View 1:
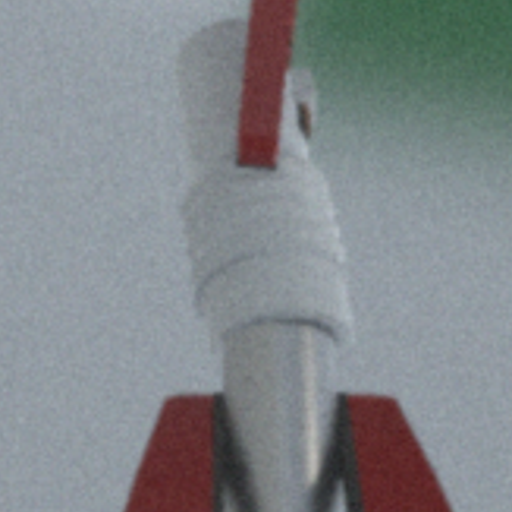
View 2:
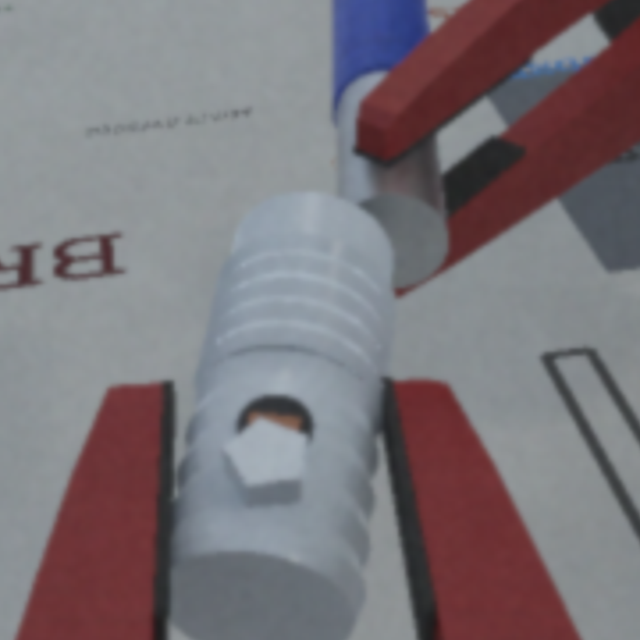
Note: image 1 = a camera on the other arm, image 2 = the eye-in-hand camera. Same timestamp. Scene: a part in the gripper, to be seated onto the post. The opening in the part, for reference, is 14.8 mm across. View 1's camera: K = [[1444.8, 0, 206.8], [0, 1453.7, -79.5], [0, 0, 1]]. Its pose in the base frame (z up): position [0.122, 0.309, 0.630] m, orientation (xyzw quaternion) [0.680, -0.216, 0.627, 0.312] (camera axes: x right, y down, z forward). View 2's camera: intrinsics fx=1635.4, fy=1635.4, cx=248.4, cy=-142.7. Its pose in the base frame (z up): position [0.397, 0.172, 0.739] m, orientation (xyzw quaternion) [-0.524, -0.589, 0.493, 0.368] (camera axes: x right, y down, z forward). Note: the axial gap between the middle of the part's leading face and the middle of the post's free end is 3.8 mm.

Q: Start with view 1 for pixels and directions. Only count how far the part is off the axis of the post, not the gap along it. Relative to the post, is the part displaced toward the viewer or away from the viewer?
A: Away from the viewer
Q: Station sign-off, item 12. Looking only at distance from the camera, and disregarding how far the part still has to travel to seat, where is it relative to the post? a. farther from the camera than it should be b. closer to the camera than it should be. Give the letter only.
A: a
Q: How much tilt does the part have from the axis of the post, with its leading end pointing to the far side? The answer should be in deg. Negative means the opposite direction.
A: -5
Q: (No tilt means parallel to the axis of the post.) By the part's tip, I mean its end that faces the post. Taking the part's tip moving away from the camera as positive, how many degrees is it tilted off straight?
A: -5°
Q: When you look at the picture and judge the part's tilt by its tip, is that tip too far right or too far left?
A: The tip is too far right.
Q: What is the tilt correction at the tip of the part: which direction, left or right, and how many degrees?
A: Left, 8°
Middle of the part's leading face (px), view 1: (282, 348)
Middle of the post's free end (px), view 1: (278, 346)
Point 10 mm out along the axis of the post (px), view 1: (276, 271)
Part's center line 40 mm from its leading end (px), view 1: (236, 103)
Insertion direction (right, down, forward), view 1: [0.00, 0.78, -0.63]
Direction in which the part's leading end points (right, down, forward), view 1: [0.14, 0.71, -0.70]
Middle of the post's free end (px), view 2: (392, 241)
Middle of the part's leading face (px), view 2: (313, 251)
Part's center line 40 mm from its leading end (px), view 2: (268, 533)
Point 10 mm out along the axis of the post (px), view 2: (395, 291)
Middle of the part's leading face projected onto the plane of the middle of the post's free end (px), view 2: (313, 233)
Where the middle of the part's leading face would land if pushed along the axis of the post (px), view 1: (283, 376)
